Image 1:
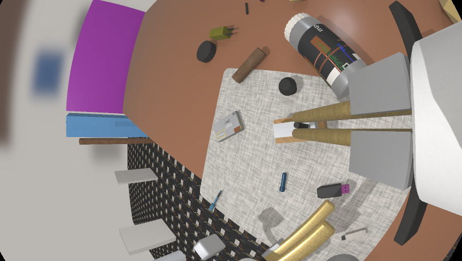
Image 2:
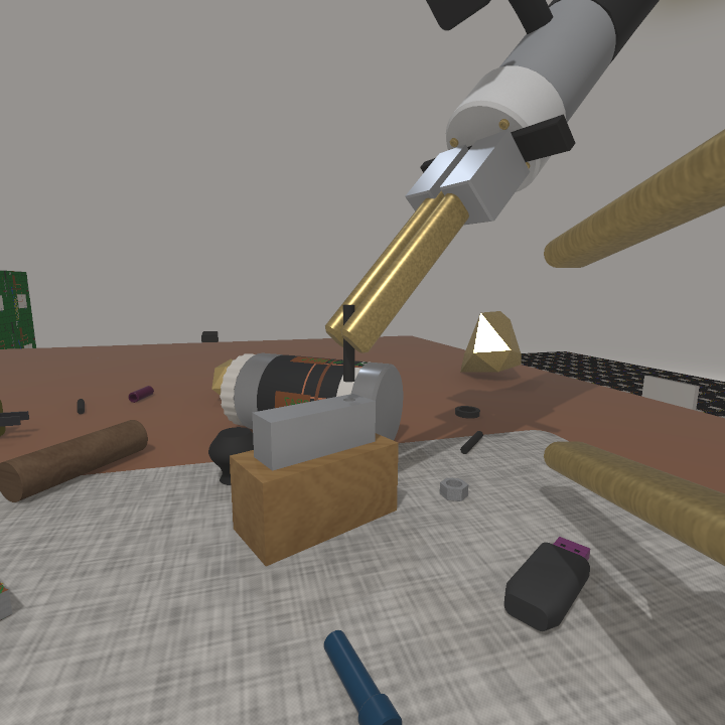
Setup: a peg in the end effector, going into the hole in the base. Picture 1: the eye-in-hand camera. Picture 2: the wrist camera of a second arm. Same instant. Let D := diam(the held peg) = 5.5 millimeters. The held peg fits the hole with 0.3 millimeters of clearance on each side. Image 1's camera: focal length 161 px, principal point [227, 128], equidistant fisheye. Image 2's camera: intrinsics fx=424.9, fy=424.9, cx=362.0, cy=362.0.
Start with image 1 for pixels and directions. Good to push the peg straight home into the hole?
Yes. It's lined up and straight, so guide it straight in.
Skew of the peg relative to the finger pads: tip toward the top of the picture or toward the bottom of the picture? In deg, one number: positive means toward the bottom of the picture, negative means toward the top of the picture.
1
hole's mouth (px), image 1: [308, 126]
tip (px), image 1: [305, 126]
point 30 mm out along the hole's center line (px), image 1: [301, 125]
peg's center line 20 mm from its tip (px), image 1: [301, 125]
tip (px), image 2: [349, 380]
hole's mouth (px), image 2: [349, 399]
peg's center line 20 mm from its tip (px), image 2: [349, 339]
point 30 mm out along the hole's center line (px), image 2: [349, 337]
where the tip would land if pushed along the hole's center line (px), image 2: [349, 399]
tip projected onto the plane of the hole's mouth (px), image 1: [307, 126]
